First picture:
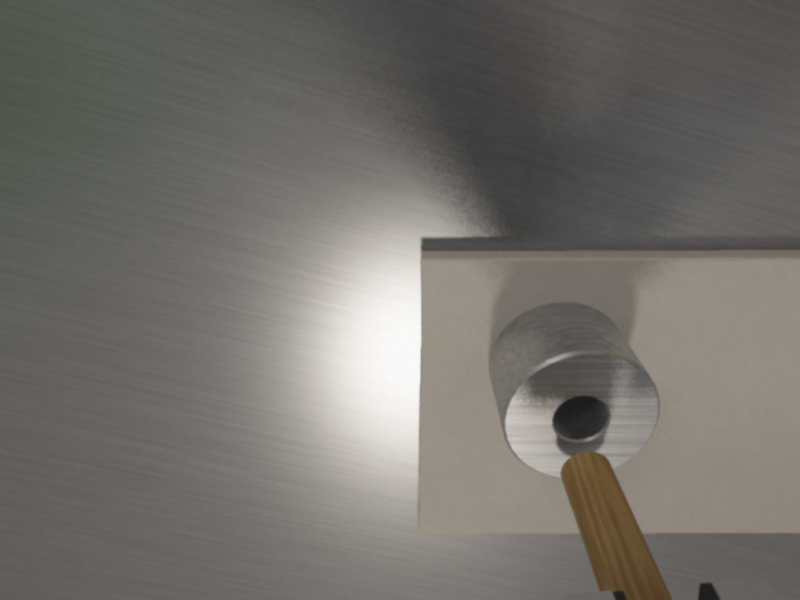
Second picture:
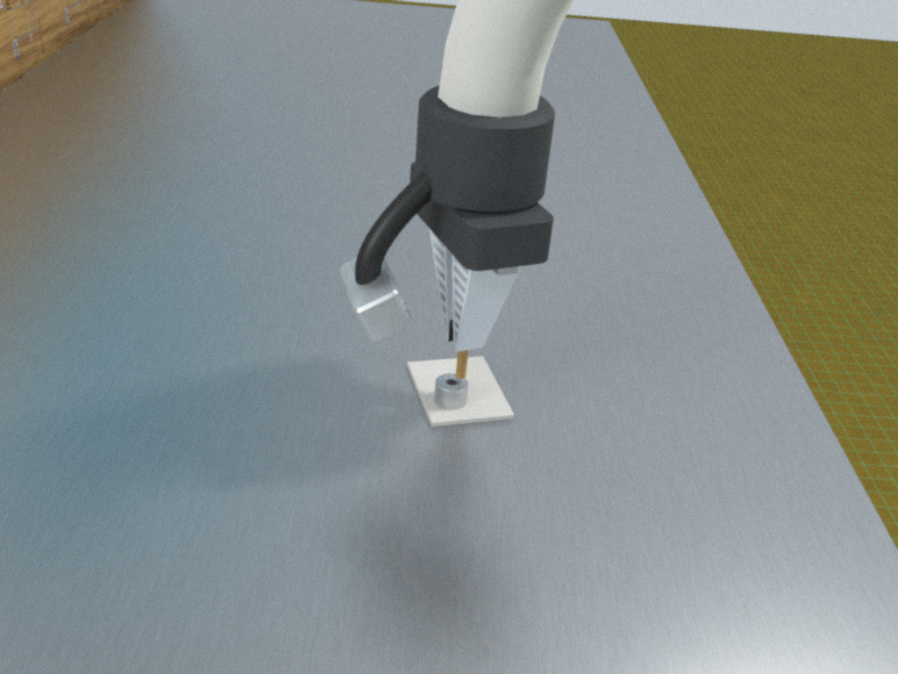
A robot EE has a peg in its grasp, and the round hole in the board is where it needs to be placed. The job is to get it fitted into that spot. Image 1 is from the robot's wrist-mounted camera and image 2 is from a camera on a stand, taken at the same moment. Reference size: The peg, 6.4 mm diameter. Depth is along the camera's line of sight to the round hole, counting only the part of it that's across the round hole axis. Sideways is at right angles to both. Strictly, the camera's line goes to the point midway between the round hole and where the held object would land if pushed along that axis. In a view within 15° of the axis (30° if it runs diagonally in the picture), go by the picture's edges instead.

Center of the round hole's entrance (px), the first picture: (581, 419)
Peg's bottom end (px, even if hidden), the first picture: (584, 467)
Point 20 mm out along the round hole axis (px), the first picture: (634, 541)
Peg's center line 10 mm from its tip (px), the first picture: (608, 527)
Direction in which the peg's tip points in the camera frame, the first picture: [0.00, -0.44, 0.90]
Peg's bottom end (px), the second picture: (460, 376)
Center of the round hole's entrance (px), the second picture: (452, 381)
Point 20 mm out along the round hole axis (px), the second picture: (454, 354)
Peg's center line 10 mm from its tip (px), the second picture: (461, 363)
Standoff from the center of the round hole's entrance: 3.1 mm
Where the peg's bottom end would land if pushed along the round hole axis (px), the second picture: (460, 381)
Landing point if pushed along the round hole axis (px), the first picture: (578, 451)
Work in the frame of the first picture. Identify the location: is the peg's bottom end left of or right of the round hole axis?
Left
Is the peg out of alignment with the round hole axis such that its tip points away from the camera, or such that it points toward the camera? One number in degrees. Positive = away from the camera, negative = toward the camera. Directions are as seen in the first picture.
0
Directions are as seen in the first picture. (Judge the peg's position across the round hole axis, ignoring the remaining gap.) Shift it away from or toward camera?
Toward
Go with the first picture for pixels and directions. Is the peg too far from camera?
Yes
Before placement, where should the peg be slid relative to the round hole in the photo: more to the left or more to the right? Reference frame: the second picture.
It should be slid more to the left.
